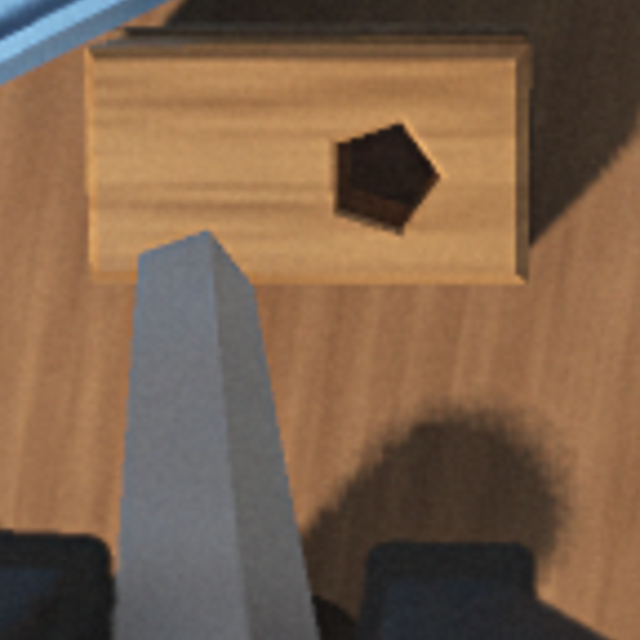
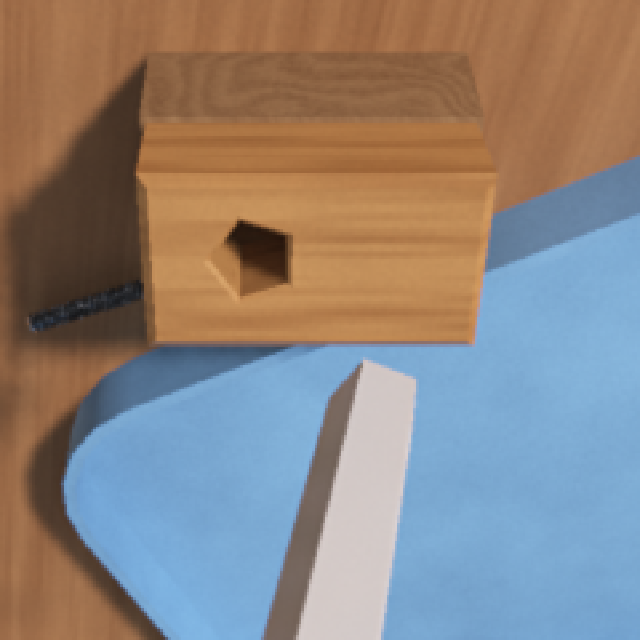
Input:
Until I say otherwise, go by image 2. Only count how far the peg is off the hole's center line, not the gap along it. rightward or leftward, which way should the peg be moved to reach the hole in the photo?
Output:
leftward
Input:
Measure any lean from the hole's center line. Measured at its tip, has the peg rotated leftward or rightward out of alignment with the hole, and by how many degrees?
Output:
Rightward, 10°
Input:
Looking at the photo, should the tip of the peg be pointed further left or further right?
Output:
It should be pointed further left.
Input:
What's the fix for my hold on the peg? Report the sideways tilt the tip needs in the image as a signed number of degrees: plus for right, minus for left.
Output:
-10°
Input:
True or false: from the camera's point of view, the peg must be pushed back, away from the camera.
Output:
True
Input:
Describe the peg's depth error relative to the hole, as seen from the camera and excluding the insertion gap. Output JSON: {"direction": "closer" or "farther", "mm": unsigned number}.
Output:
{"direction": "closer", "mm": 3}
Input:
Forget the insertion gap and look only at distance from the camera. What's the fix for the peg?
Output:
Move it away from the camera.
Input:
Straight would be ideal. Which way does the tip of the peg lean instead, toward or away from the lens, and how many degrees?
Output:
Away from the lens, 5°
